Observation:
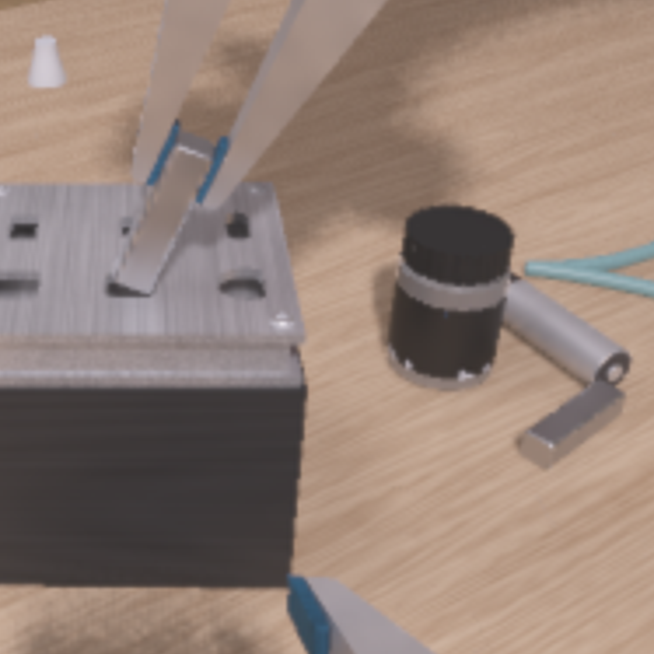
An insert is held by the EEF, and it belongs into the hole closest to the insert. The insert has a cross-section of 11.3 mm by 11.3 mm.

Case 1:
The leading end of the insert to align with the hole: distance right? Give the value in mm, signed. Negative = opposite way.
-0.7
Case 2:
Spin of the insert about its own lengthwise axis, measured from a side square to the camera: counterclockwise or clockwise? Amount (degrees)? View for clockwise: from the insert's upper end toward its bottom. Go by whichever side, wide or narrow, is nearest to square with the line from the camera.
Can't tell exactly from this view: somewhere between 5° counterclockwise and 43° counterclockwise. I'd look again from closer, or from another side.
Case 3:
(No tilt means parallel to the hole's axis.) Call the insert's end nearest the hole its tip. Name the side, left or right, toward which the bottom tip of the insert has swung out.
left
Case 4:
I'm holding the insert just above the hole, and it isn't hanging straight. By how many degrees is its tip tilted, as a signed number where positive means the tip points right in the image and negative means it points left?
-22°
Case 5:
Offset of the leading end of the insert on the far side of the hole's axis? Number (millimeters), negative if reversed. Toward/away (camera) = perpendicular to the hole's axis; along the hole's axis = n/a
-0.8
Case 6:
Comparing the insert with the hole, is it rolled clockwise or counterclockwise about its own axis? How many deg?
Can't tell exactly from this view: somewhere between 8° clockwise and 29° counterclockwise. A closer look or another angle would help.
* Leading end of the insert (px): (132, 278)
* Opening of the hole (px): (129, 283)
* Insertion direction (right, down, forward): [0.03, 0.86, 0.51]
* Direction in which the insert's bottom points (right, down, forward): [-0.35, 0.80, 0.49]
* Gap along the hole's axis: 2.1 mm
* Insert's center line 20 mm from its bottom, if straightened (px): (131, 215)
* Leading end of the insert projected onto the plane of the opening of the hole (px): (132, 285)
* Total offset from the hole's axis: 1.1 mm
